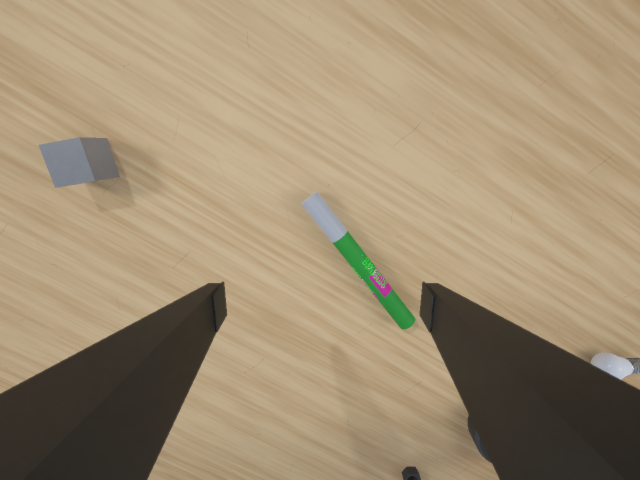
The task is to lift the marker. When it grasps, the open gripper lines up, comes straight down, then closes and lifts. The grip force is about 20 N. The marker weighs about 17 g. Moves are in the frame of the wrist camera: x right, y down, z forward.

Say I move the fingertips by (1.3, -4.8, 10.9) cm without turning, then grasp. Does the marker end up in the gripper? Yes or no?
Yes

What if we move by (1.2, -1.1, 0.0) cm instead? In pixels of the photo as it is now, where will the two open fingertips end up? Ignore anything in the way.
(251, 275) and (446, 275)

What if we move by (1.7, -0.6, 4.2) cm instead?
(273, 276) and (426, 276)
